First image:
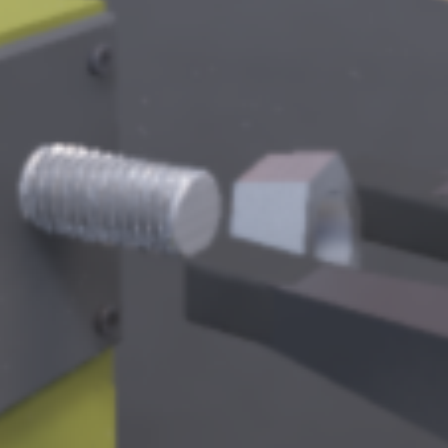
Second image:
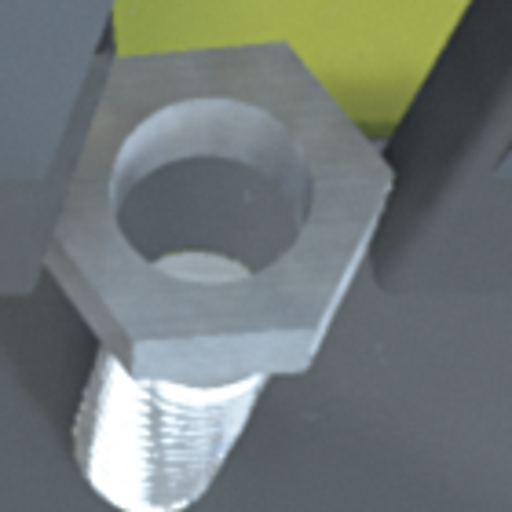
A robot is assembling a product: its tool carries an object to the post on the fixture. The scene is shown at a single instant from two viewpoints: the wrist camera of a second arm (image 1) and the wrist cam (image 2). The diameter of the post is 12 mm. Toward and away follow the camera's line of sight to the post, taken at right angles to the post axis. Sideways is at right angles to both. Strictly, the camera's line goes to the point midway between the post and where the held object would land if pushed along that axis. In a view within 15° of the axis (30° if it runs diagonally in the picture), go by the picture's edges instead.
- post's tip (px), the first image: [197, 215]
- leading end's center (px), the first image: [261, 237]
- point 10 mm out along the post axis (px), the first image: [262, 228]
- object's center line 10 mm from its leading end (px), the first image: [332, 237]
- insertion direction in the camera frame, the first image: [-0.90, -0.11, 0.41]
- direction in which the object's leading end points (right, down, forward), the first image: [-0.95, 0.04, 0.31]
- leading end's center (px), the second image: [204, 241]
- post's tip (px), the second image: [199, 321]
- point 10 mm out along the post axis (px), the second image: [226, 260]
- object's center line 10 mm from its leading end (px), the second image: [210, 190]
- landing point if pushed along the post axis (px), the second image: [182, 297]
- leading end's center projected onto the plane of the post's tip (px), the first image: [202, 226]
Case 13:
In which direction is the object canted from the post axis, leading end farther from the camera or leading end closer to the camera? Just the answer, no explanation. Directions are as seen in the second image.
farther
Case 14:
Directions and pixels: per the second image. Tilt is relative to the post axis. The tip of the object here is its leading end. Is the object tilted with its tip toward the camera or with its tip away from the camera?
It's tilted 10° with its tip away from the camera.
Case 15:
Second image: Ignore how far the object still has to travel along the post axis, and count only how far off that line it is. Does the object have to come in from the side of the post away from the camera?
Yes
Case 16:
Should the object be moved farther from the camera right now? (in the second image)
No
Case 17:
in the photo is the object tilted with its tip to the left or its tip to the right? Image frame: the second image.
right
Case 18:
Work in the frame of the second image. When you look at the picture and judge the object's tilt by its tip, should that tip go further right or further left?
The tip should go further left.
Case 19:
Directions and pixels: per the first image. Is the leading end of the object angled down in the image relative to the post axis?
yes
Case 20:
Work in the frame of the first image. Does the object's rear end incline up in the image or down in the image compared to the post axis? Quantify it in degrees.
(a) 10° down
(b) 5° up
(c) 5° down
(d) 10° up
d
